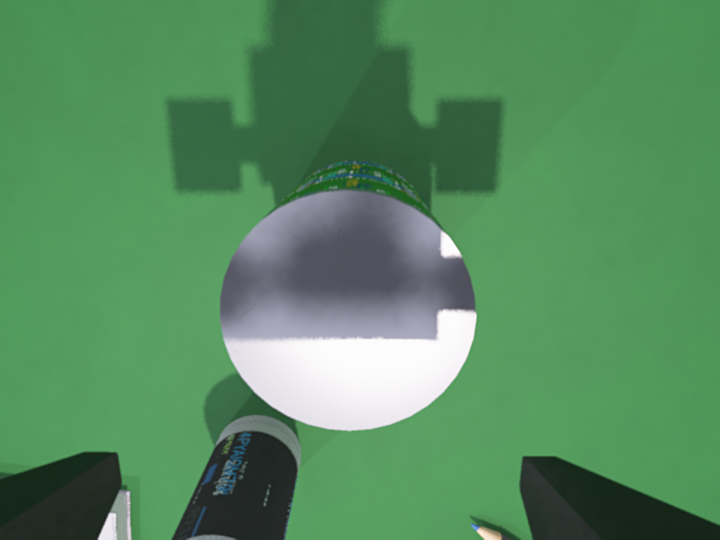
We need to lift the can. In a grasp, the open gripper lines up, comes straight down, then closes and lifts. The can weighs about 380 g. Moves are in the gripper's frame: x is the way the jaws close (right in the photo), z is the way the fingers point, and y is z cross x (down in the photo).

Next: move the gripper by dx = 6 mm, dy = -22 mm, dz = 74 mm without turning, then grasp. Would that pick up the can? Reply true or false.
true

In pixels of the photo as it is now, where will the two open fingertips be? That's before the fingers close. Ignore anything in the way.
[228, 274] and [481, 275]

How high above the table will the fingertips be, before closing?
80 mm

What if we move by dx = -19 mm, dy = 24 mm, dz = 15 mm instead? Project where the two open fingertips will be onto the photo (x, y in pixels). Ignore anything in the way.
[85, 507] and [422, 511]

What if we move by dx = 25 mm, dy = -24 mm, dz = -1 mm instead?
[226, 373] and [659, 376]

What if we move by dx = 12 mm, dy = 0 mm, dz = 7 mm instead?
[186, 448] and [565, 452]

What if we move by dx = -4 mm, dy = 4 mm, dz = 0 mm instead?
[106, 481] and [502, 485]
